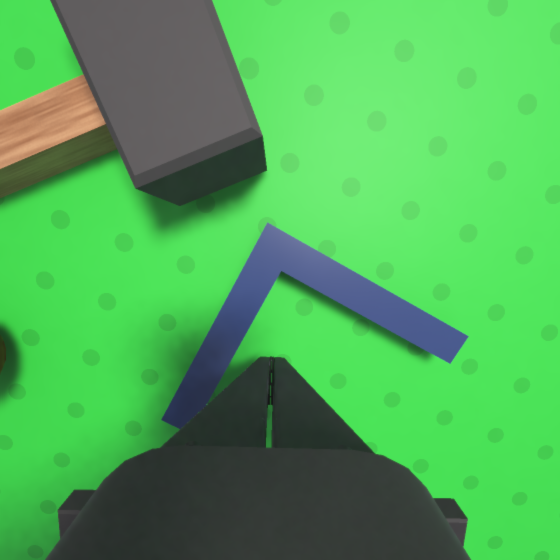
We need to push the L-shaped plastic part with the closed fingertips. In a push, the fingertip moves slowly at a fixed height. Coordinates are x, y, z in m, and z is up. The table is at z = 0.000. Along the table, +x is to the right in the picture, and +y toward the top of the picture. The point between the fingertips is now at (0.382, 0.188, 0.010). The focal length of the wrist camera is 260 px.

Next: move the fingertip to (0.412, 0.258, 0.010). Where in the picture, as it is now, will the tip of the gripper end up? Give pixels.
(326, 238)

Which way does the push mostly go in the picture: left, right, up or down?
up

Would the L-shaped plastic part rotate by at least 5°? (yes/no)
no

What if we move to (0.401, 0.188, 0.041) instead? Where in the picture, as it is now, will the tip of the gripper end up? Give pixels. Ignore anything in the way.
(313, 393)
